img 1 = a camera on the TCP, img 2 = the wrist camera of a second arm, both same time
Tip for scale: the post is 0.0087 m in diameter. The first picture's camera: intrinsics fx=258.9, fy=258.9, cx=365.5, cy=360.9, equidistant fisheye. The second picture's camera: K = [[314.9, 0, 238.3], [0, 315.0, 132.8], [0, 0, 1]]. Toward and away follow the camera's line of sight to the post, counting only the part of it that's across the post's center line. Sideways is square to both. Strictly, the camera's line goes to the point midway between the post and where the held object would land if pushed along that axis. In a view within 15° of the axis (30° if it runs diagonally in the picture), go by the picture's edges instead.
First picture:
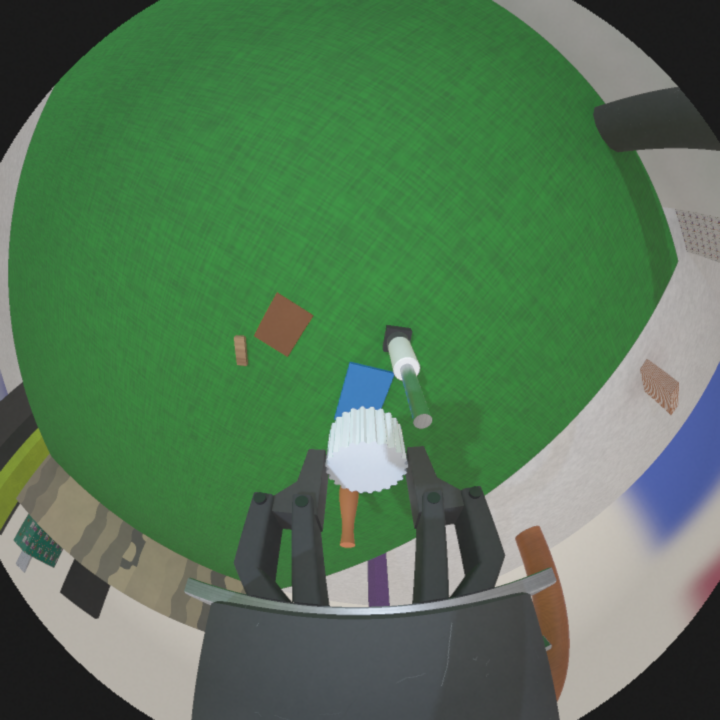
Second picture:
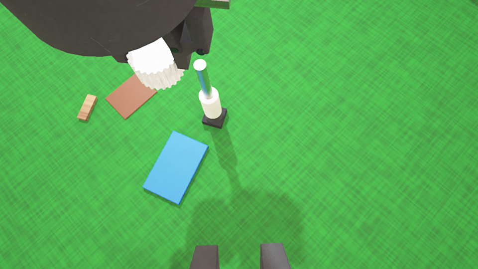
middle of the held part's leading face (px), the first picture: x=365, y=435
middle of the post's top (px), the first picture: x=422, y=421
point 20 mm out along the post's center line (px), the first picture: x=432, y=453
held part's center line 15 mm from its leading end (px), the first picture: x=366, y=458
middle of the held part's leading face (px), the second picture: x=161, y=68
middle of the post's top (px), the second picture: x=199, y=64
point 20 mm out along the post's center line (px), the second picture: x=195, y=48
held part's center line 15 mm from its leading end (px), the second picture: x=155, y=56
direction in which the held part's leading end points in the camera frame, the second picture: [0.03, 0.33, 0.94]
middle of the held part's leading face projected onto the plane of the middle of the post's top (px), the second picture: x=161, y=69
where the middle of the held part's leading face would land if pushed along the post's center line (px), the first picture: x=365, y=434
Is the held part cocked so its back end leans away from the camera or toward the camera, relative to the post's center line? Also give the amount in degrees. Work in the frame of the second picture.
0.8° away
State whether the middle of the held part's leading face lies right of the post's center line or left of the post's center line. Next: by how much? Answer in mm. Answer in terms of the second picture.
26.1 mm left
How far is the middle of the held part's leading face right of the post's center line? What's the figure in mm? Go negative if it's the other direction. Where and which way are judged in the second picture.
-26.1
